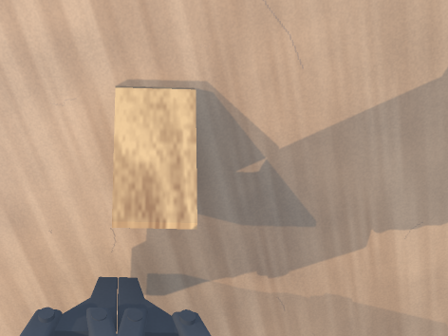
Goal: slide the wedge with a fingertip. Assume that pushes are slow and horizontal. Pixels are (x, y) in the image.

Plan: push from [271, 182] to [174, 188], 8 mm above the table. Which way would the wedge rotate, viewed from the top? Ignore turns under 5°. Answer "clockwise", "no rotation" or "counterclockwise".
clockwise

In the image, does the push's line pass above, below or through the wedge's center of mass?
Below it

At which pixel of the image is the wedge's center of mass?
[152, 165]

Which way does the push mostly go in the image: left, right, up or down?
left
